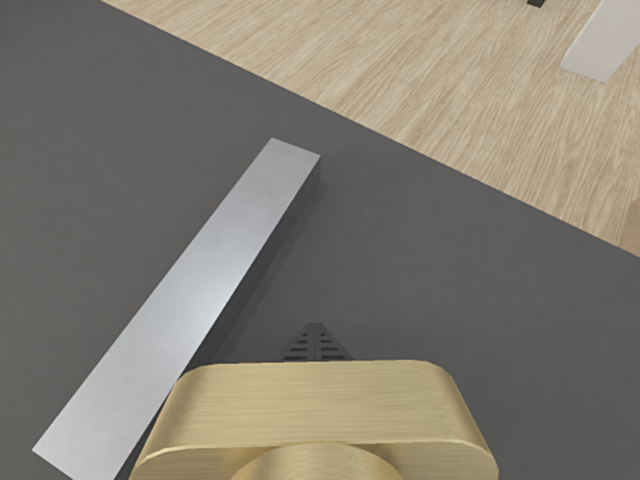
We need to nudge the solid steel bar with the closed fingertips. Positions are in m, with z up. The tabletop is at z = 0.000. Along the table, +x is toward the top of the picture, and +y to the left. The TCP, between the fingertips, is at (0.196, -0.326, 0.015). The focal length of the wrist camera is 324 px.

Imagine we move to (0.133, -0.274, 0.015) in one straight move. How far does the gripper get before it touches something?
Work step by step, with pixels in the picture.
Path of the gripper's tip: (313, 327) to (199, 463)
Height above the table: 0.015 m to 0.015 m
Nothing is in the way.
Answer: All the way
